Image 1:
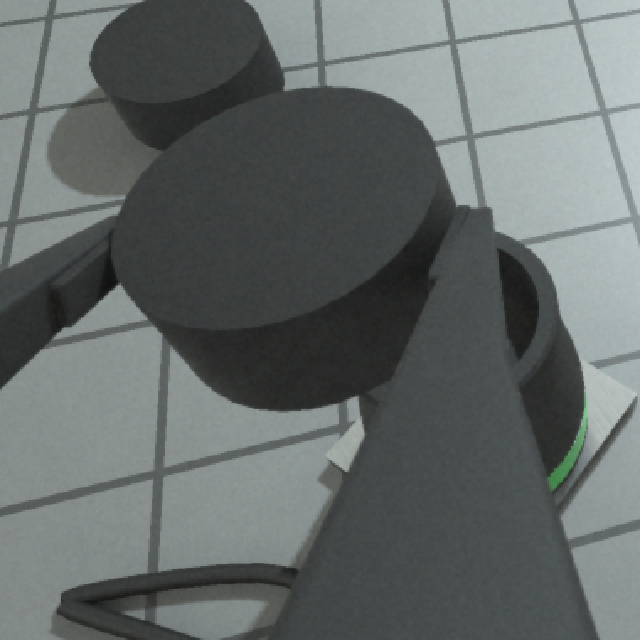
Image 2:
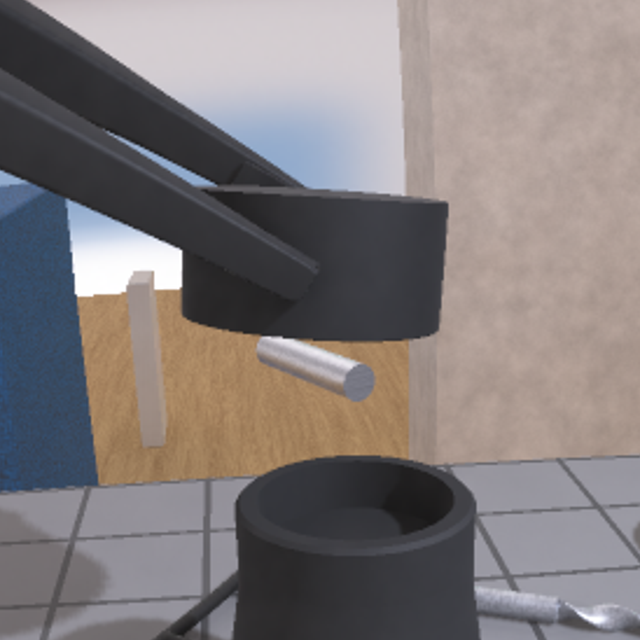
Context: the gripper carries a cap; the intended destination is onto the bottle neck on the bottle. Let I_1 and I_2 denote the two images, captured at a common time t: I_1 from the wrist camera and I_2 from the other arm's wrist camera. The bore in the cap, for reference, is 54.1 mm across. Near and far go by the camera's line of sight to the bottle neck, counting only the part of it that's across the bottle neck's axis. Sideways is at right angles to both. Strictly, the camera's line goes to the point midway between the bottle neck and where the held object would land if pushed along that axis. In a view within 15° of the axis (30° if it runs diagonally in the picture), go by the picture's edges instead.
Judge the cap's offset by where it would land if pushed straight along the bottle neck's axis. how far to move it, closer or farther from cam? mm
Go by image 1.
farther, 2 mm

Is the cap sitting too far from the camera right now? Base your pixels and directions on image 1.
No

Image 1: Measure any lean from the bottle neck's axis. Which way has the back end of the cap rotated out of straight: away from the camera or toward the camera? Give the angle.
Away from the camera, 7°

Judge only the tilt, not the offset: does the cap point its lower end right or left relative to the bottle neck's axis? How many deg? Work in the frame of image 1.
Right, 2°

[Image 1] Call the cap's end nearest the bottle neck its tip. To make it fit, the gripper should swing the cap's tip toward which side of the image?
Left
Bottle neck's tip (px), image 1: [449, 315]
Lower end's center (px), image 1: [330, 282]
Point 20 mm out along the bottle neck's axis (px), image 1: [434, 273]
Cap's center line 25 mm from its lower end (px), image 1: [286, 205]
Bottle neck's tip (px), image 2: [355, 496]
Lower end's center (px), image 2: [310, 317]
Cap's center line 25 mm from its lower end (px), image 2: [316, 206]
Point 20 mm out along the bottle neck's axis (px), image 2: [353, 409]
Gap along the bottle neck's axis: 36 mm
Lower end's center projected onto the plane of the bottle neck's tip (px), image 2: [315, 466]
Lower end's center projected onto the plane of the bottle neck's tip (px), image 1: [369, 359]
